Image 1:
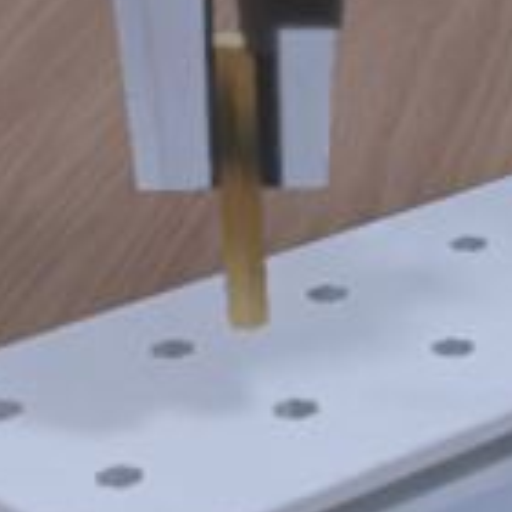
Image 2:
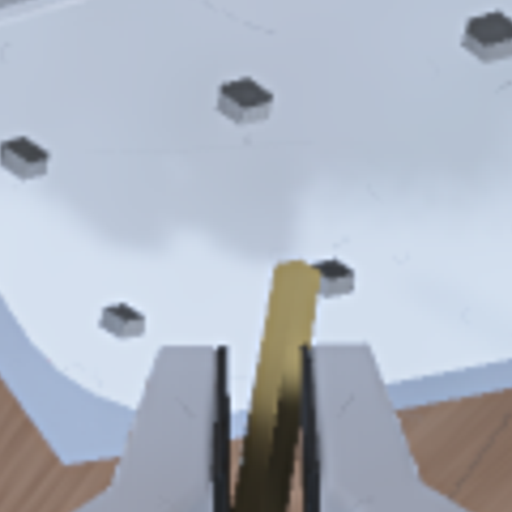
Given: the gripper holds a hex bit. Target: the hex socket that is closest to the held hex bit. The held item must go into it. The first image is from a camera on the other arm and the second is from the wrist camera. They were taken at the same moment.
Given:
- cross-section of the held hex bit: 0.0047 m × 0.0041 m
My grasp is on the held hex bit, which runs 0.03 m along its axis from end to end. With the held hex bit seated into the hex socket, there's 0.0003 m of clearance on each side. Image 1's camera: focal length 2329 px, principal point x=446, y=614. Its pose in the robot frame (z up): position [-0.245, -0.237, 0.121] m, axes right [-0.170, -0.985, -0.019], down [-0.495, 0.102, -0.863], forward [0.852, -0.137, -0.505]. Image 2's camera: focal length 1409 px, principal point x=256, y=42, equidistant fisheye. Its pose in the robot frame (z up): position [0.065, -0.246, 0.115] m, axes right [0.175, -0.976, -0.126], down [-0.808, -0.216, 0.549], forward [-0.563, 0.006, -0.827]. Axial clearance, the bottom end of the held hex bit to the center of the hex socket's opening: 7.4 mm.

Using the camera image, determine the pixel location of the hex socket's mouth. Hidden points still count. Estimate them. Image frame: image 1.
x=295, y=408
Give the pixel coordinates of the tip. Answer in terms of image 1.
x=248, y=322
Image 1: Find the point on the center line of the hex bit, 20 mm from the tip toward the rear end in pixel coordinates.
x=236, y=137
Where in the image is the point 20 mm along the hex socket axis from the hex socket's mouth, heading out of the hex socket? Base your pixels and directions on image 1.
x=285, y=226
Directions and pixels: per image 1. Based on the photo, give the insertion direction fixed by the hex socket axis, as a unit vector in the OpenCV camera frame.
[0.02, 0.86, 0.51]
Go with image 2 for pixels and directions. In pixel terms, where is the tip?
x=296, y=275
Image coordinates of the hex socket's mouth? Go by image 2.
x=330, y=278
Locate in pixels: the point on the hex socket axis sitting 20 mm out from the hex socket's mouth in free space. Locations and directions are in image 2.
x=309, y=439
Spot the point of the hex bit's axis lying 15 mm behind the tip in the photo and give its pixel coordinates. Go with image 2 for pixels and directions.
x=276, y=402
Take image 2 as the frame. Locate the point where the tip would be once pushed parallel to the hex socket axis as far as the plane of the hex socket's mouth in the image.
x=304, y=221
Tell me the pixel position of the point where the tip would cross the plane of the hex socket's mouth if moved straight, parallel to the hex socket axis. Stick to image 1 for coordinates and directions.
x=252, y=387
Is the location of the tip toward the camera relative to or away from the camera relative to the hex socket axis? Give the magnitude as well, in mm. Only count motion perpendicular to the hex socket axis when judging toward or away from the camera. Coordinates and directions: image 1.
6.0 mm away
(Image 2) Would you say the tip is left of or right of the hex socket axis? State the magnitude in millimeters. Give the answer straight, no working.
3.1 mm left
